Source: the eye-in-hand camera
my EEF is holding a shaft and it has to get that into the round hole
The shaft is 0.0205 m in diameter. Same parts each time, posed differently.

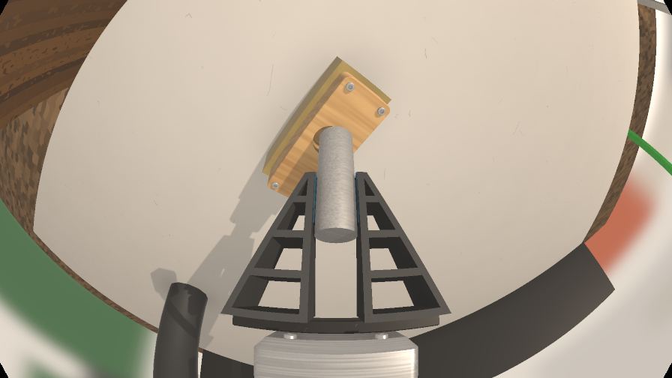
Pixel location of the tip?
(335, 138)
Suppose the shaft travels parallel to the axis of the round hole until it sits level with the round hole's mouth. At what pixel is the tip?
(335, 135)

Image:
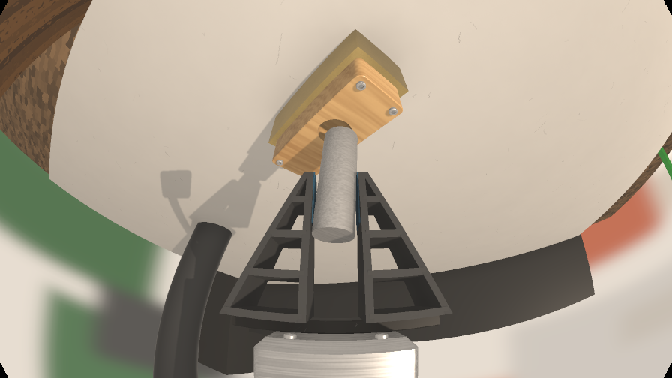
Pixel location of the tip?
(341, 138)
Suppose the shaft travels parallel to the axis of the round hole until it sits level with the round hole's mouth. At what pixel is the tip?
(341, 135)
